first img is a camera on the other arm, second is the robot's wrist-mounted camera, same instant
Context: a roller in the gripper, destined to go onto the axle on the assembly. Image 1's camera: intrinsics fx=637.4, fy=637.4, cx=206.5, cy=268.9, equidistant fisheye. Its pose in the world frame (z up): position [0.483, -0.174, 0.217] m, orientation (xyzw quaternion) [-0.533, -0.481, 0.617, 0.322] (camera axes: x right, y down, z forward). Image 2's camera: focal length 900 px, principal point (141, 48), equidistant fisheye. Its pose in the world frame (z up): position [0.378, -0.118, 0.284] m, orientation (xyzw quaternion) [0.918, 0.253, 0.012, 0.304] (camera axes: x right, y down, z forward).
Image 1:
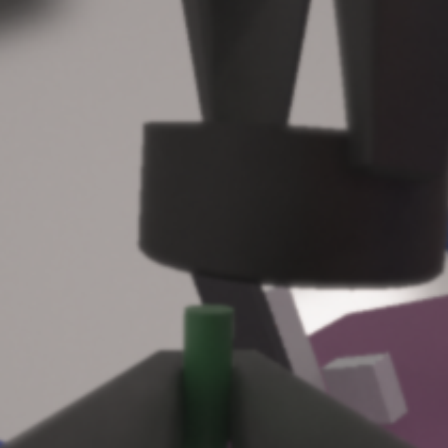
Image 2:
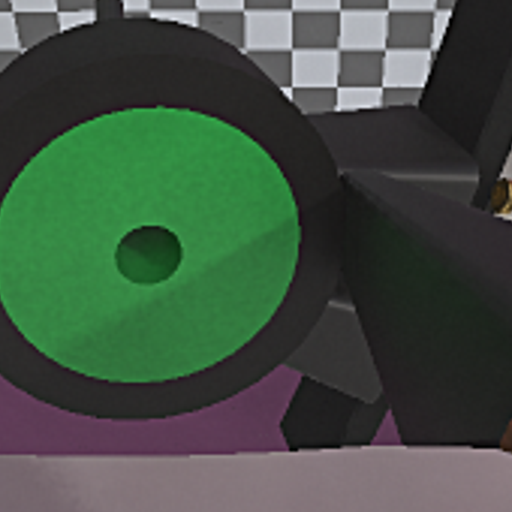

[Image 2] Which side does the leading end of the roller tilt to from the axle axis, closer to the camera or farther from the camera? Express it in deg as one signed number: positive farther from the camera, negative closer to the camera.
1
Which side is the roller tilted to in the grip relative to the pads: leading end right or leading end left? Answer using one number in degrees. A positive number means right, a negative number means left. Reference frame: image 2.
-7
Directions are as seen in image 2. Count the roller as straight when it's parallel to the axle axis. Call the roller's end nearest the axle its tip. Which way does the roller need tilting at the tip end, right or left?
Right
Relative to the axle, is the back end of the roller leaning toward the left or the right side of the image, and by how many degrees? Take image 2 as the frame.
Toward the right side, 4 degrees
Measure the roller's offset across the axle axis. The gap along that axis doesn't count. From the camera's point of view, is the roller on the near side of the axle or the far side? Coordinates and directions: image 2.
The near side.
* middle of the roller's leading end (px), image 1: (291, 257)
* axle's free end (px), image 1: (208, 308)
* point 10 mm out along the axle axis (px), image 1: (210, 228)
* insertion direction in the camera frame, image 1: [-0.02, 0.99, 0.12]
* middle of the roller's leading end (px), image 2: (129, 189)
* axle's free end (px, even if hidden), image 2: (132, 251)
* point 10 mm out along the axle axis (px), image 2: (136, 292)
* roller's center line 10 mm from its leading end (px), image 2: (140, 228)
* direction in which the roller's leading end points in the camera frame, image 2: [-0.13, -0.25, 0.96]
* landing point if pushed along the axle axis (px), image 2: (127, 167)
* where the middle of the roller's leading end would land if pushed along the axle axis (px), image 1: (289, 305)
